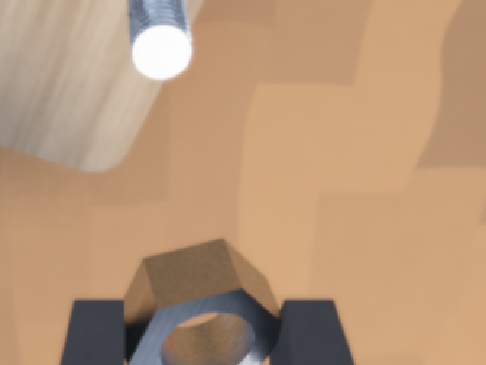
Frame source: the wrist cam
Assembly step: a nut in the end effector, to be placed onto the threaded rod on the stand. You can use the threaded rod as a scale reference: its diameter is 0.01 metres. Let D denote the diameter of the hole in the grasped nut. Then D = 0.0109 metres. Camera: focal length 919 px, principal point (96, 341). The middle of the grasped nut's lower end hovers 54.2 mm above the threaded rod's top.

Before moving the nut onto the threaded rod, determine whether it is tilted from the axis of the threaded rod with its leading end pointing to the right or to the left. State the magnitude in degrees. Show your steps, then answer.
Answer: Leading end at (189, 294)
10 mm back along its center line: (210, 357)
If it were straight, that would be at (197, 358)
The difference has a component of 13.6 px to the right
At about 9.05 px/mm, that's 13.6 / 9.05 = 1.5 mm
Its rear end leans asin(1.5 / 10) = 9° that way, so its leading end points to the left
Answer: left, 9 degrees
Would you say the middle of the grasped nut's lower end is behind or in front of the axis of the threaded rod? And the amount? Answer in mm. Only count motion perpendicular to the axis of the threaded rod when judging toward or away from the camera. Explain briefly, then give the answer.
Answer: Leading end at (189, 294), threaded rod at (161, 52)
Gap along the axis ≈ 54.2 mm
Pushed straight on, it lands at (162, 54)
Its miss has a component of 2.0 px away from the viewer
Scale that way ≈ 5.7 px/mm
Offset = 2.0 / 5.7 = 0.4 mm
Answer: behind, 0.4 mm
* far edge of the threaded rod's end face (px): (164, 79)
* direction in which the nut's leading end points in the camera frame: [-0.16, -0.72, 0.67]
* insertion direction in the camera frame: [-0.01, -0.74, 0.68]
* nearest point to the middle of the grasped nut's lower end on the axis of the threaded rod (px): (188, 292)
